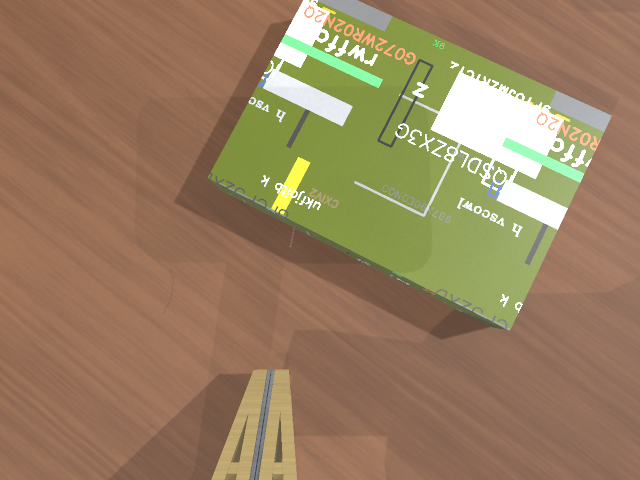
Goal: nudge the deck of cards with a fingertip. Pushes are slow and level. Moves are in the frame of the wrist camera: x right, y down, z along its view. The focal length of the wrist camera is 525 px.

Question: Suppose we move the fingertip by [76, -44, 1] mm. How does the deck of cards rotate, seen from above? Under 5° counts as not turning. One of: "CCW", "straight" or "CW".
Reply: CCW

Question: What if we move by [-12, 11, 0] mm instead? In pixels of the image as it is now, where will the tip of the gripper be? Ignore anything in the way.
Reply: [228, 425]

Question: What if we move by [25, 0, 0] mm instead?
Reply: [369, 383]

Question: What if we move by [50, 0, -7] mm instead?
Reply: [474, 391]

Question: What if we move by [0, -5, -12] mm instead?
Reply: [268, 378]
